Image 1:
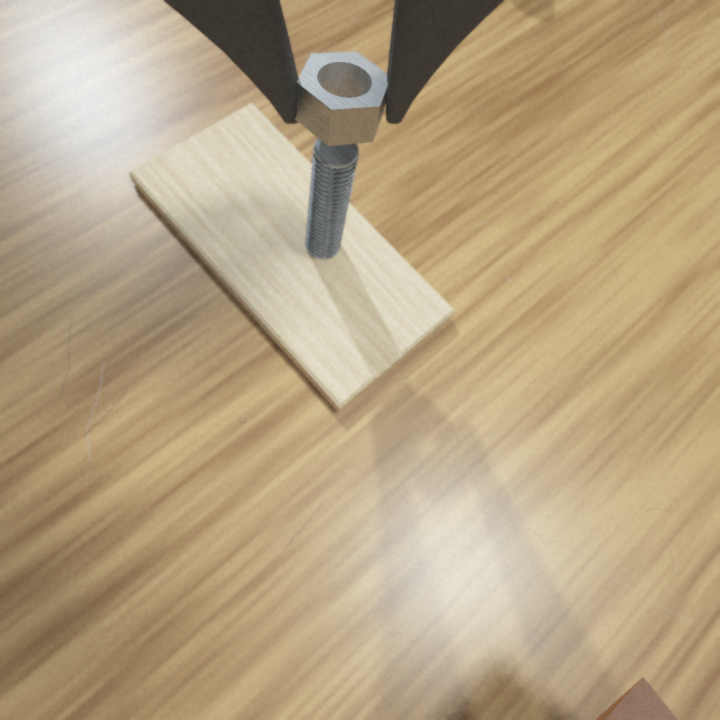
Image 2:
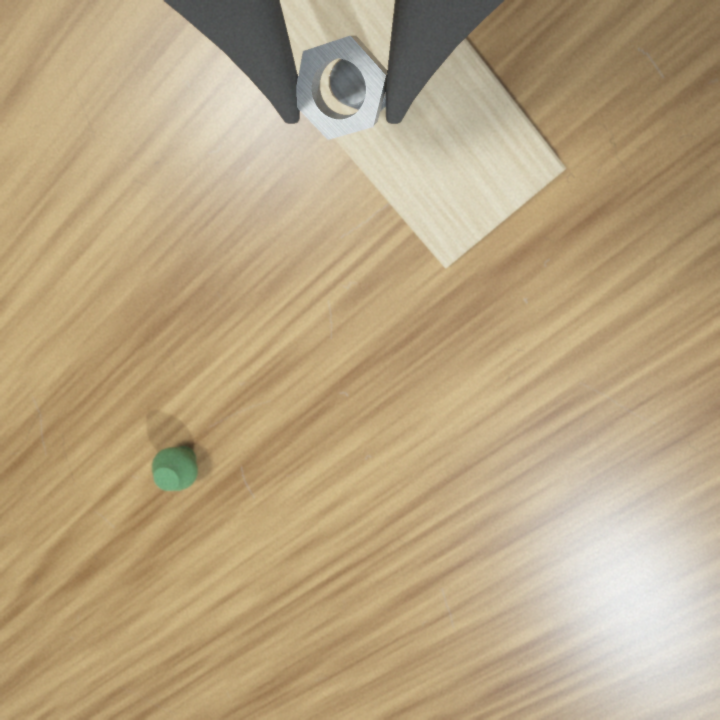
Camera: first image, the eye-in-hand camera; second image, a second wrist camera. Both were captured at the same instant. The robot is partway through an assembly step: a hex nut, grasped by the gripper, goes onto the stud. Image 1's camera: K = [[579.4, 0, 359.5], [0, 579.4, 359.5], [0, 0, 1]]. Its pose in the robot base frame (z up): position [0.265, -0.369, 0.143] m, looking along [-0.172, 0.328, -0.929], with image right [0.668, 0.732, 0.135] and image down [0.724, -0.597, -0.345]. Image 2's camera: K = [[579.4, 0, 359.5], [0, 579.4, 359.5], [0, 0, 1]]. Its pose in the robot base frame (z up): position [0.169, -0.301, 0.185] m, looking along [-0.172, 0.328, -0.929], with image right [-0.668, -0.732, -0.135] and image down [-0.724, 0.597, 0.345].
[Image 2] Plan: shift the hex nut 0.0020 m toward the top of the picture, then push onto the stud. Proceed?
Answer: No. Tilt the hex nut's rear end 9° toward the top of the picture, pivoting on its leading end. Then make that move, and slide it straight on.
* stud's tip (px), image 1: (336, 148)
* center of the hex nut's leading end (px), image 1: (340, 117)
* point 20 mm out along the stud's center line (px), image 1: (345, 86)
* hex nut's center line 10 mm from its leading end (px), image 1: (344, 80)
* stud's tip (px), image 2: (350, 80)
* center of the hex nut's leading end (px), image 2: (345, 86)
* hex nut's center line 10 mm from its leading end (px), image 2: (338, 89)
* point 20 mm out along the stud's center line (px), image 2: (337, 71)
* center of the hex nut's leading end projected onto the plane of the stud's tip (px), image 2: (350, 89)
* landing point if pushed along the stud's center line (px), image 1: (336, 141)

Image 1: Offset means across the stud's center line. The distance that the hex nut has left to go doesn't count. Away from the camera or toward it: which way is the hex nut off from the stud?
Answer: away

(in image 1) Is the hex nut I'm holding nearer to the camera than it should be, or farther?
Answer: It's farther than it should be.

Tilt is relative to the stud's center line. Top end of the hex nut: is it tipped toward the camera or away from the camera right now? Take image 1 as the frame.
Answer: away
